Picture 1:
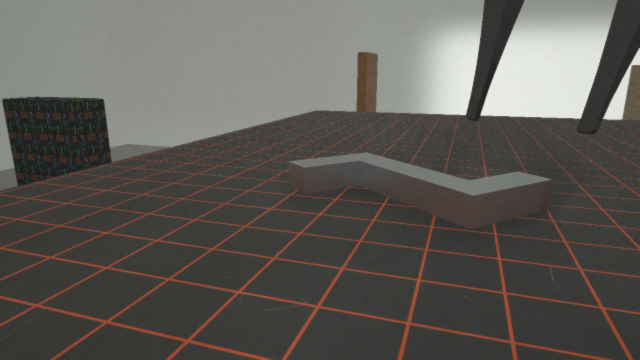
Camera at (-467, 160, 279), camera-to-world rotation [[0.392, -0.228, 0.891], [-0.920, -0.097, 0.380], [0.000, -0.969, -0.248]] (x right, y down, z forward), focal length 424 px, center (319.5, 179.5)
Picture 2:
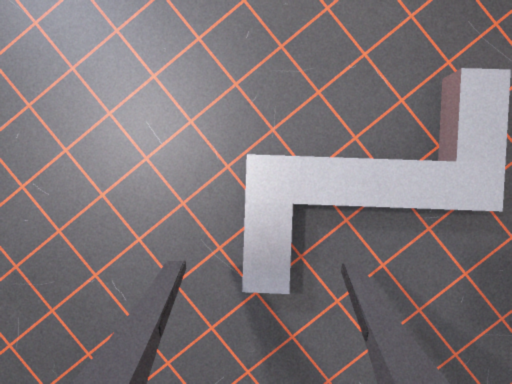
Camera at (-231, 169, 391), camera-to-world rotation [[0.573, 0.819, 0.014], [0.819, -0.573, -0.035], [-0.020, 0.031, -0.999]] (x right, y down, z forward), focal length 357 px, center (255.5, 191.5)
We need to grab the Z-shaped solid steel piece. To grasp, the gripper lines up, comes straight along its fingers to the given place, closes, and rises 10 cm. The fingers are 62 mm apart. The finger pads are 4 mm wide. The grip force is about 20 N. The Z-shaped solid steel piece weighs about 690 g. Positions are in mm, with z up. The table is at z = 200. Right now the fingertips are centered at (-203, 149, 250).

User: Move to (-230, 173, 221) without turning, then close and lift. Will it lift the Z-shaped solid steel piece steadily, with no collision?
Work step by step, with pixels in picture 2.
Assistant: Open fingertips: (206, 174) and (336, 176)
Their height above the table: 21 mm
Way in: clear.
Between the pads: nothing. They close 3 mm short of it.
Answer: No.

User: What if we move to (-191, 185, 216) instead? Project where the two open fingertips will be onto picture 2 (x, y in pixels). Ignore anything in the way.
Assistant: (275, 226) and (401, 229)

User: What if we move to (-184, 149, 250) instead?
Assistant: (212, 302) and (367, 306)

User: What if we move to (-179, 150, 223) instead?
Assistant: (227, 291) and (357, 293)
